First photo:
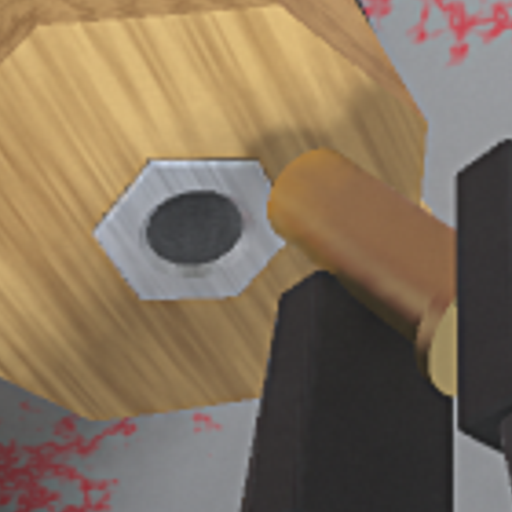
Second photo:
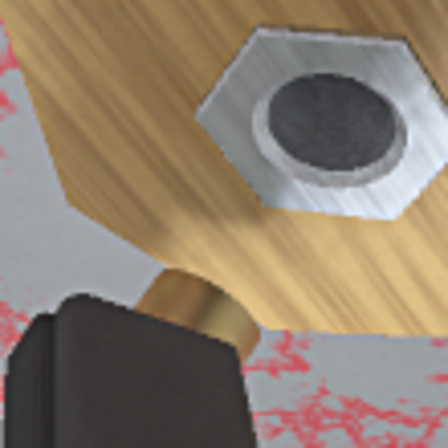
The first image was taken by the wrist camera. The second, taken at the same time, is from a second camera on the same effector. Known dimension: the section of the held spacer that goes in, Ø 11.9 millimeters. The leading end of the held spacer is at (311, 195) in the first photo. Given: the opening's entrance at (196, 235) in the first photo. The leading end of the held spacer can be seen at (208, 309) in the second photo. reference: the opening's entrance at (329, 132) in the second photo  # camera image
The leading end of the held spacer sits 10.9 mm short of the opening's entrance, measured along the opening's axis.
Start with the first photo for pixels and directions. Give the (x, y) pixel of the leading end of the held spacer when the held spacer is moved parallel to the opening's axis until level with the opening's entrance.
(287, 140)
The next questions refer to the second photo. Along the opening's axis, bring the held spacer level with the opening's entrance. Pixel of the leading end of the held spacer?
(232, 227)
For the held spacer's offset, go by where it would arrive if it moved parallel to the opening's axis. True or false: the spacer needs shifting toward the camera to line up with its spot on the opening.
True
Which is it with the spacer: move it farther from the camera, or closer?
Move it closer to the camera, 16.2 mm.
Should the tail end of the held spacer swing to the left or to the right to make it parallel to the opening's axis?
Right
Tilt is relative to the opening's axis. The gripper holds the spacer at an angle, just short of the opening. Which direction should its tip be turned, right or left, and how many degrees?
Left, 17 degrees
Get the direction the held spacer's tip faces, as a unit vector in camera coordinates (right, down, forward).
[0.58, -0.64, 0.51]
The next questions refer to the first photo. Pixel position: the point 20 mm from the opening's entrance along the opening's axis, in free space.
(229, 348)
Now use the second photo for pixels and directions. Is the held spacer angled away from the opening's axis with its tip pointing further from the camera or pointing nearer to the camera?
Nearer
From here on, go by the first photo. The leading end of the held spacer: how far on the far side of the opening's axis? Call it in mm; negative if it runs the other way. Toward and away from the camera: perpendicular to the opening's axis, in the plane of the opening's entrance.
-10.1
